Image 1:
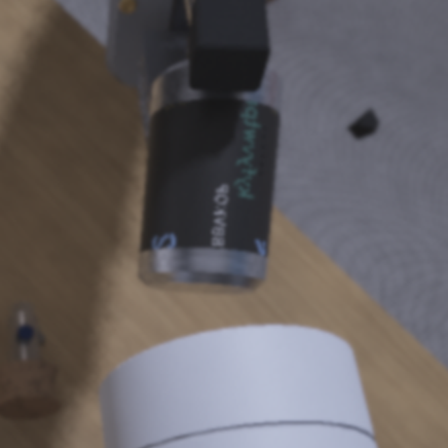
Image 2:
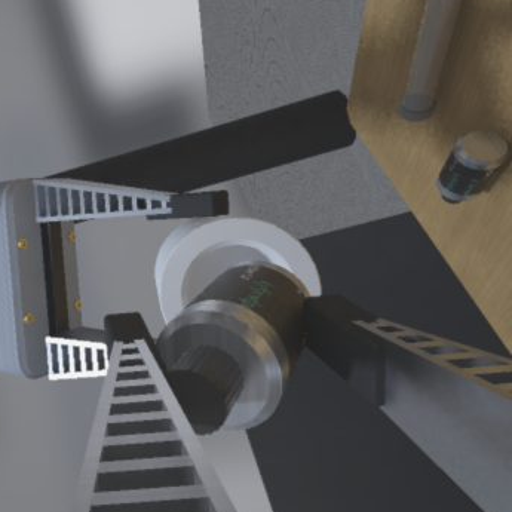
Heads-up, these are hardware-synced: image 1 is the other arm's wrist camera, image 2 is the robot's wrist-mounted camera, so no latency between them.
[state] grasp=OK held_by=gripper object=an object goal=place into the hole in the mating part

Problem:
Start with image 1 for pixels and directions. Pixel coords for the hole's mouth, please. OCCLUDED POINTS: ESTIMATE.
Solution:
(220, 380)

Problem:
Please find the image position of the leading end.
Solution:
(199, 288)

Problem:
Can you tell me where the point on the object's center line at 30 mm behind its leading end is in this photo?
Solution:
(211, 144)

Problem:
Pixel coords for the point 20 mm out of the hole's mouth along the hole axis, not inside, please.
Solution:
(205, 291)

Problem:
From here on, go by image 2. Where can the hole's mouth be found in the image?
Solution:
(238, 294)

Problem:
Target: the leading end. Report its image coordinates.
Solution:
(261, 305)

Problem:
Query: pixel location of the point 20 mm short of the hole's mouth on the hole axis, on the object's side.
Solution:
(251, 306)

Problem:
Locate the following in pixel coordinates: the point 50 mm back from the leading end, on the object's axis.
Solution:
(200, 389)

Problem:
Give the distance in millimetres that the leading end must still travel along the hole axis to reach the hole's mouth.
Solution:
22 mm

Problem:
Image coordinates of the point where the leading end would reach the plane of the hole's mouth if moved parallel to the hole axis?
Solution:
(245, 292)

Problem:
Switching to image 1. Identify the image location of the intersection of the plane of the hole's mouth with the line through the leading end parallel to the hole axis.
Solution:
(215, 384)

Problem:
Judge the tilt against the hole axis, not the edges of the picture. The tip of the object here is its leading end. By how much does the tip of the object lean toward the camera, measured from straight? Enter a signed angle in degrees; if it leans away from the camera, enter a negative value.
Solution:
-22°

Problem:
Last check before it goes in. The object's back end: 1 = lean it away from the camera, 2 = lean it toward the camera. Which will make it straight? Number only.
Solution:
1

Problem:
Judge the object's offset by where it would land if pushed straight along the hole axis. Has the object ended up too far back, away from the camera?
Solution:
Yes

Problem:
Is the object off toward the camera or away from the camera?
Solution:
away from the camera

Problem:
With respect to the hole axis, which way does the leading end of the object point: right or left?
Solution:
Left

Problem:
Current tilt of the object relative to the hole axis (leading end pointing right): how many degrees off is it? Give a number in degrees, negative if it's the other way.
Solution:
-14

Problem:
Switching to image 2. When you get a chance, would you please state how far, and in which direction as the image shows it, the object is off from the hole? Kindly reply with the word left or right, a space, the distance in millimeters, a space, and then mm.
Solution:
right 2 mm
